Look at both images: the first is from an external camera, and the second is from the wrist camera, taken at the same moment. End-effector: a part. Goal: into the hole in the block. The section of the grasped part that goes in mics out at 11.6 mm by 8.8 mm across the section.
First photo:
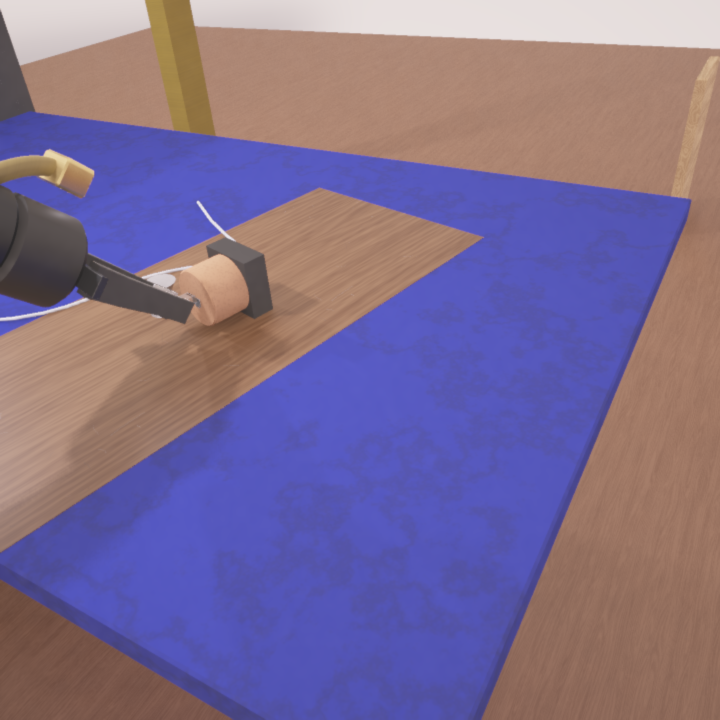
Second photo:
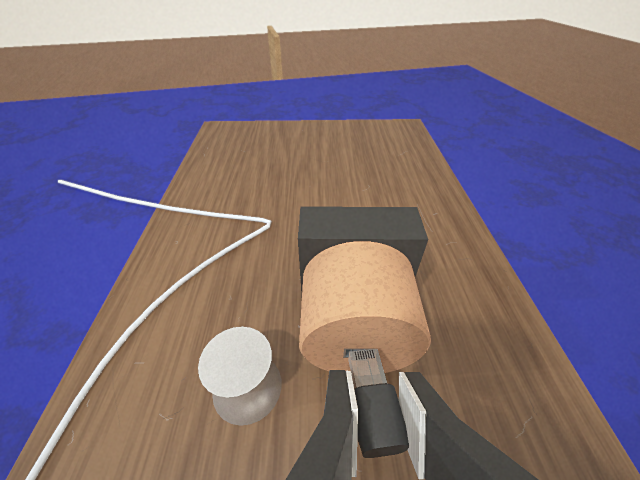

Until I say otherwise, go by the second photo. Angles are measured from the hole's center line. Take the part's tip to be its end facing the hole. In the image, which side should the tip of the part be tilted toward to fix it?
Right

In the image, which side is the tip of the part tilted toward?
Left

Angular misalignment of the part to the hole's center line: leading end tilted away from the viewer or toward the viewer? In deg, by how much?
away, 2.2°

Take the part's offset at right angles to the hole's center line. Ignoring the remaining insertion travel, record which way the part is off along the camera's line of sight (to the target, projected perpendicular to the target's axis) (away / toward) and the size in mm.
Toward, 6 mm

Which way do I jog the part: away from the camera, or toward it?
away
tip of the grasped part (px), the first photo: [192, 296]
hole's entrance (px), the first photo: [196, 301]
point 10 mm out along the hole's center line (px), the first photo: [187, 305]
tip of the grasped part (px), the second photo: [362, 353]
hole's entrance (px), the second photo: [359, 353]
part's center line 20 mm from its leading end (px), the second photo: [374, 405]
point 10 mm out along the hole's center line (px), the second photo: [361, 376]
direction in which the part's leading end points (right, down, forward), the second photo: [-0.12, -0.66, 0.75]
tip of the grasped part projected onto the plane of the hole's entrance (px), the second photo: [361, 346]
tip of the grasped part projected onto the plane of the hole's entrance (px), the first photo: [195, 295]
